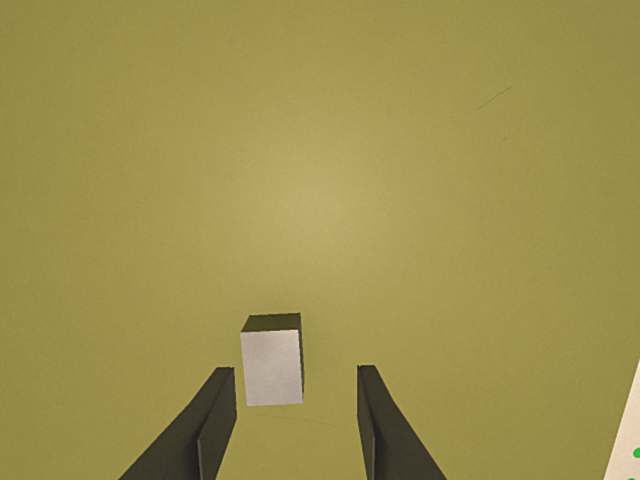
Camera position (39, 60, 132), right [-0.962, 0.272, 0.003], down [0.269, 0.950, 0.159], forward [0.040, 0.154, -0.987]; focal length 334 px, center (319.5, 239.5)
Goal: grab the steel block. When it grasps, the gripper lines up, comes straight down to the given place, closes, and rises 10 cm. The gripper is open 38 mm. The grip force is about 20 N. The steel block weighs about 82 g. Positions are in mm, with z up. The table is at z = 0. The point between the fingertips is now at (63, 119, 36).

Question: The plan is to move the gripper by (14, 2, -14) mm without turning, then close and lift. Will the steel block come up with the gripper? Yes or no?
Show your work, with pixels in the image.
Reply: Open fingertips: (210, 383) and (316, 382)
Their height above the table: 22 mm
Way in: clear.
Between the pads: nothing. They close 6 mm short of it.
Answer: No

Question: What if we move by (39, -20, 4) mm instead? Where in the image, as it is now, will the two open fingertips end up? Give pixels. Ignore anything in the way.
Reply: (85, 374) and (213, 372)

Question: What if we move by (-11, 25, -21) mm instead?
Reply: (296, 409) and (395, 408)

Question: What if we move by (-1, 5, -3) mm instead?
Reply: (246, 400) and (363, 399)
